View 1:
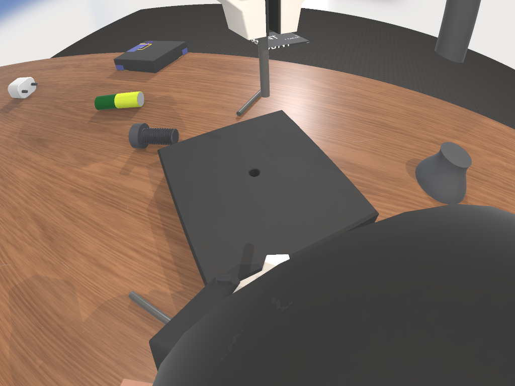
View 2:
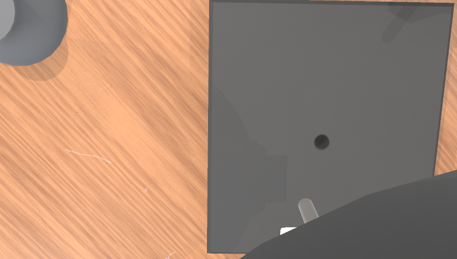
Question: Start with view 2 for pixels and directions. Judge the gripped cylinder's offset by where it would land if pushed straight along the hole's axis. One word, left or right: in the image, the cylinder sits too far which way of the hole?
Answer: left

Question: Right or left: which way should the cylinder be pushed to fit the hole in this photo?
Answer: It should be pushed to the right.

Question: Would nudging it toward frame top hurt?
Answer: No
